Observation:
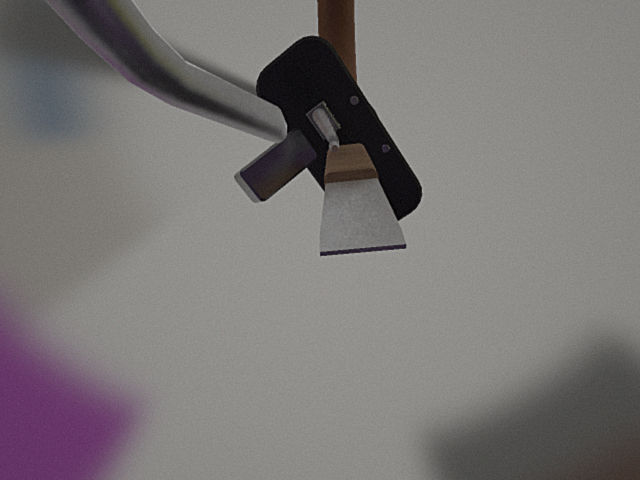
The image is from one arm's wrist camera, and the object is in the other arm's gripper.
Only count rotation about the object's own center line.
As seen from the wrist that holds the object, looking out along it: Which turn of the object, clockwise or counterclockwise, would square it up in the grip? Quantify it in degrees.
29.3 degrees clockwise
